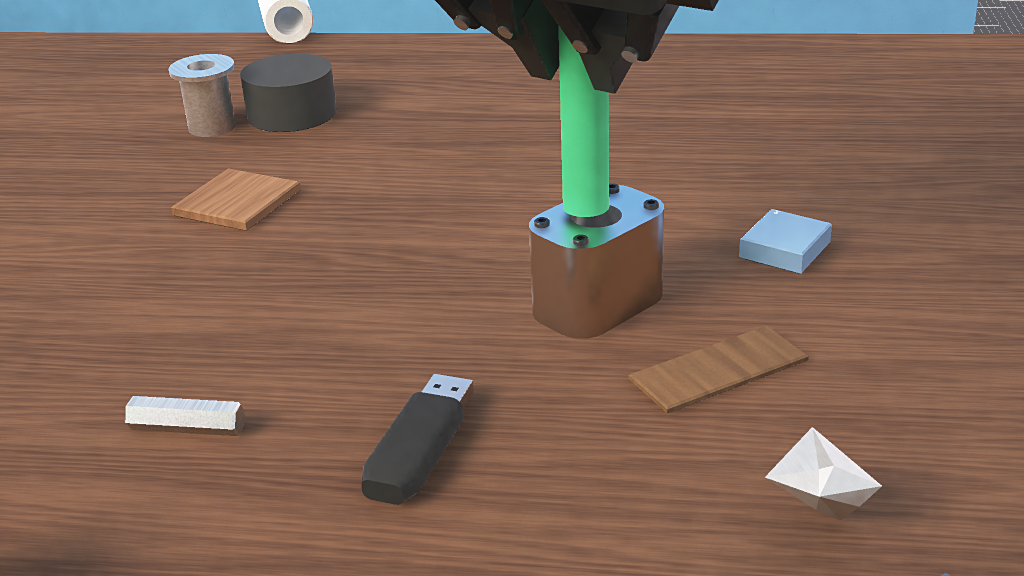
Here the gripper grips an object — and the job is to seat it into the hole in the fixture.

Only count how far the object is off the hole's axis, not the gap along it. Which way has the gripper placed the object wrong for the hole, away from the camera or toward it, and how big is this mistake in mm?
Away from the camera, 1.7 mm.
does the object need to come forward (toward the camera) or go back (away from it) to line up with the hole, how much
forward, 1.7 mm
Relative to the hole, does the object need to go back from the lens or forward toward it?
Forward toward the lens, 1.7 mm.
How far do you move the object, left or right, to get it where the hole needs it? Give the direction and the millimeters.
3.0 mm right
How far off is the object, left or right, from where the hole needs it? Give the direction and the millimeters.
3.0 mm left
